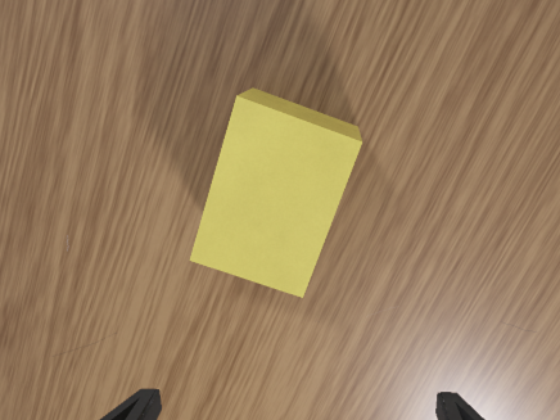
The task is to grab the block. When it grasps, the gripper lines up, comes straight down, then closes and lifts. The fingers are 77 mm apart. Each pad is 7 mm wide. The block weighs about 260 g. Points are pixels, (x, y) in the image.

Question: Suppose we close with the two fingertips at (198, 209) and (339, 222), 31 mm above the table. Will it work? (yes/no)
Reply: yes
